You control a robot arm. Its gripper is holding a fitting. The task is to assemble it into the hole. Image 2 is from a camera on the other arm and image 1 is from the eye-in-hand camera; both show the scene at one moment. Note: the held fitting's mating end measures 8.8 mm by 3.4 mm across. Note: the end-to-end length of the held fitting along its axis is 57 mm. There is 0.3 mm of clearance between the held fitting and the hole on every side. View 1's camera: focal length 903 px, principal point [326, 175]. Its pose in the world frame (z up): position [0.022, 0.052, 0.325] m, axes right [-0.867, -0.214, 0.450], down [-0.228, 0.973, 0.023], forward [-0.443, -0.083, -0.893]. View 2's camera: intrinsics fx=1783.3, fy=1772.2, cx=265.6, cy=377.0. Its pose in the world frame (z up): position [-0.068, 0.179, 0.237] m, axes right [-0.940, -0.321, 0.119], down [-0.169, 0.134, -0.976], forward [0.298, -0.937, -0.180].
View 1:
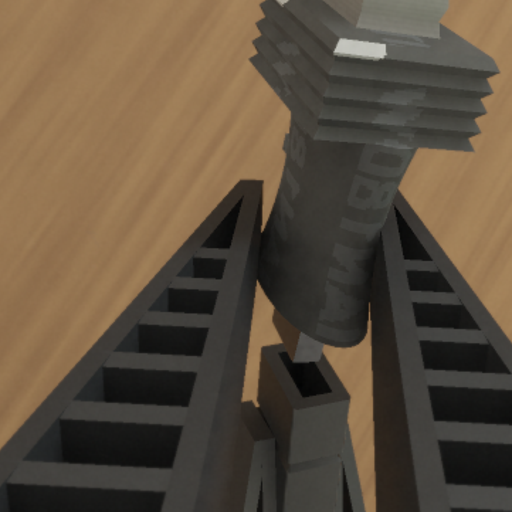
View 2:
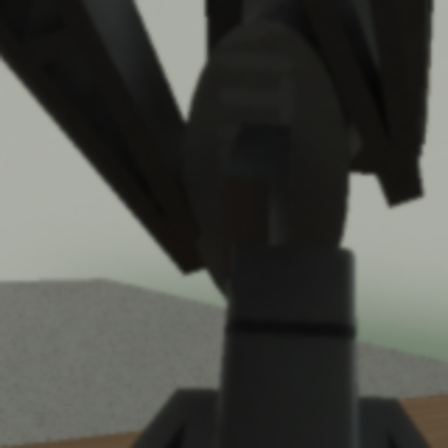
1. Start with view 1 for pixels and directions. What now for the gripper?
Tilt the fitting's back end 7° left and 3° to the near side, pivoting on its tip. Twist it 3° counterclockwise, as seen from its back end. Move the fitting 0.17 cm right and 0.40 cm to the far side. Then guide it straight in.
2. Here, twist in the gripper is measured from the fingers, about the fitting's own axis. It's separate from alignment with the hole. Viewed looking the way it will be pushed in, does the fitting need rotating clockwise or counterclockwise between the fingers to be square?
clockwise
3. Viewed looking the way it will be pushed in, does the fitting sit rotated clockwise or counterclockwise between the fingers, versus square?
counterclockwise
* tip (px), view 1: [294, 341]
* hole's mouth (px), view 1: [304, 372]
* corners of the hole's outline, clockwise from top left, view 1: [277, 352], [306, 348], [332, 392], [302, 397]
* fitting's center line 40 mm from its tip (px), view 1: [373, 30]
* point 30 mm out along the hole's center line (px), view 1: [326, 165]
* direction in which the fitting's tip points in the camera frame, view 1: [-0.22, 0.90, 0.38]
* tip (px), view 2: [246, 233]
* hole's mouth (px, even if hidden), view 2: [288, 332]
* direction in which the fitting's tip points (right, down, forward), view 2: [-0.17, 0.56, -0.81]
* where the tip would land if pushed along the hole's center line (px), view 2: [242, 292]
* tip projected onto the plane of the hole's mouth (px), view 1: [289, 390]
